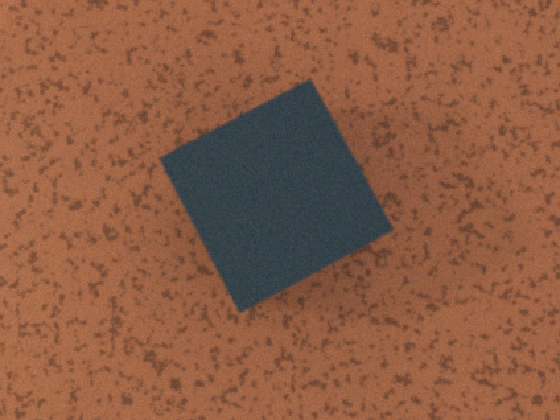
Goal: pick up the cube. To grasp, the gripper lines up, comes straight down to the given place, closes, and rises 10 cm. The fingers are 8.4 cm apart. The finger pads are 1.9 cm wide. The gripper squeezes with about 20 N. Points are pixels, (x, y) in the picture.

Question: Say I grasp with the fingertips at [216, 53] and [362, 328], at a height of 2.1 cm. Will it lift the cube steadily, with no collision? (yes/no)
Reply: yes
